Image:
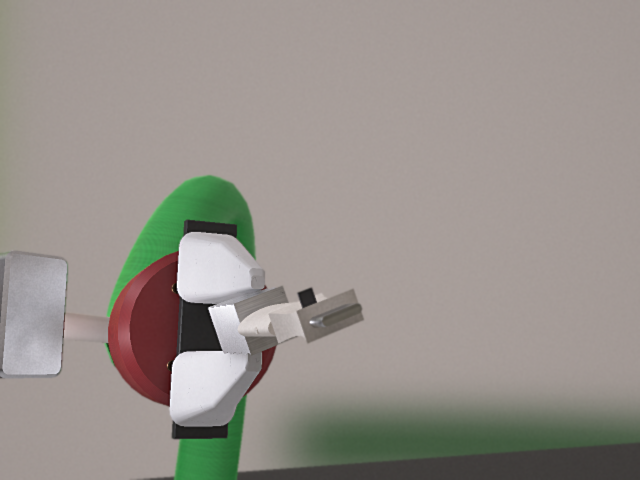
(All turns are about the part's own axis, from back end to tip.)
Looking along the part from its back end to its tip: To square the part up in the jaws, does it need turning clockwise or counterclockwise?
counterclockwise
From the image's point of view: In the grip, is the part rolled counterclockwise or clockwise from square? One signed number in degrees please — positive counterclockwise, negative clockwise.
23
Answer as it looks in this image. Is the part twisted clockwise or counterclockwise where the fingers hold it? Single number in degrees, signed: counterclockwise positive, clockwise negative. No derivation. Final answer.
23
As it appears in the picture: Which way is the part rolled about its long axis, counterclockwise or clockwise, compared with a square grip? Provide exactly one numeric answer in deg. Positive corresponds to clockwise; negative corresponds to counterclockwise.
-23
